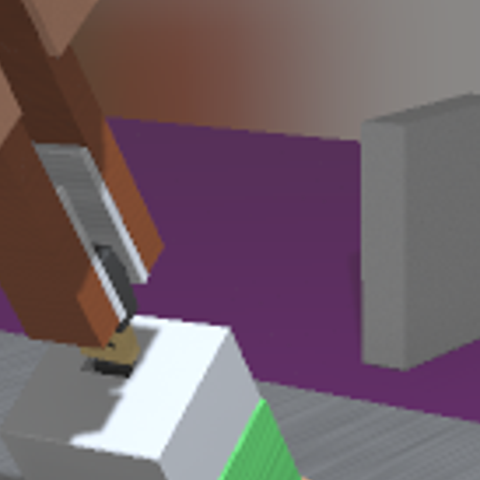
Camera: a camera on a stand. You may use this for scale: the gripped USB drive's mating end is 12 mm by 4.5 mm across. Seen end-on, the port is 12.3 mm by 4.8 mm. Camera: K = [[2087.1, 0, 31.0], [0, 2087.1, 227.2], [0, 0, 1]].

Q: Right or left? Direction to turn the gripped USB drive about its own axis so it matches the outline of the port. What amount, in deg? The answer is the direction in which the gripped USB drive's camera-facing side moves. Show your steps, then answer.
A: Across its tip, its midline runs from (86, 347) to (136, 358)
Matched to the port, that would run from (86, 347) to (136, 358)
So it's rolled about 0°
Answer: 0°
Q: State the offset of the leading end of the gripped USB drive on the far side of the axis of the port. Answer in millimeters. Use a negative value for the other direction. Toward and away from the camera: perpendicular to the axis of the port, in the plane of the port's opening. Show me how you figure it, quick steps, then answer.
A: Tip at (111, 352), port at (109, 365)
Gap along the axis ≈ 4.4 mm
Pushed straight in, it lands at (118, 367)
Its miss has a component of 5.4 px toward the camera
Scale that way ≈ 3.27 px/mm
Offset = 5.4 / 3.27 = 1.7 mm
Answer: -1.7
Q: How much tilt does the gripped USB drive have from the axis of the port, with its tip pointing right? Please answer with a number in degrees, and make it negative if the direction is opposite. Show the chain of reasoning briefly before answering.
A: Tip at (111, 352)
10 mm back along its center line: (99, 320)
If it were straight, that would be at (94, 320)
The difference has a component of 4.4 px right
At about 4.91 px/mm, that's 4.4 / 4.91 = 0.9 mm
Its back end leans asin(0.9 / 10) = 5° that way, so its tip points left
Answer: -5
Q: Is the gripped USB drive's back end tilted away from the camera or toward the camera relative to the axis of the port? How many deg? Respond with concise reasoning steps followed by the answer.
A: If it were straight, the gripped USB drive would be seen about 48° from end-on
It's seen about 45° from end-on
Its back end leans 48 - 45 = 3° toward the camera, so its tip points away from the camera
Answer: Toward, 3°
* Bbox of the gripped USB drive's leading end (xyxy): [81, 339, 141, 366]
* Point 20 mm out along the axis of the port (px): (75, 301)
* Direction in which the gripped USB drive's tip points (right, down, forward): [0.26, 0.71, 0.66]
